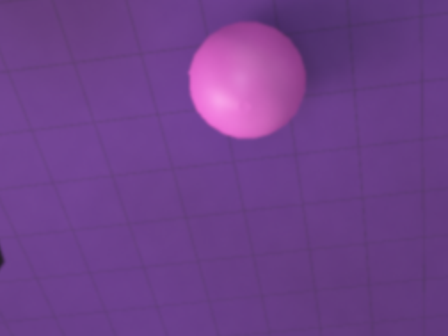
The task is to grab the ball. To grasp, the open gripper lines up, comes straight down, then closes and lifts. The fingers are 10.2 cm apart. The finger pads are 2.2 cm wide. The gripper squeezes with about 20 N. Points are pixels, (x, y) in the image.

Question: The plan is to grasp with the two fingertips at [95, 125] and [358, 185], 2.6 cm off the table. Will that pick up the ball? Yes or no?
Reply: No
